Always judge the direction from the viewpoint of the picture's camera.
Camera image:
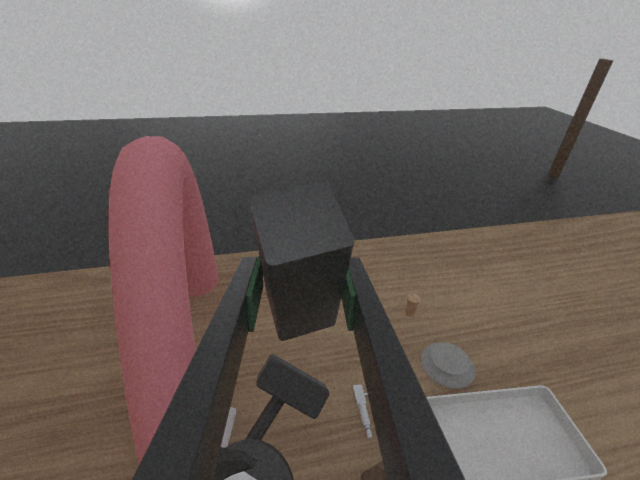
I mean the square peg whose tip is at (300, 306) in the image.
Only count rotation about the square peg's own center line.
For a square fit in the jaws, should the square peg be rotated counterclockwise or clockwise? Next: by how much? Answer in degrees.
clockwise, 17 degrees

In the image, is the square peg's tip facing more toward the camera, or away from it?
away
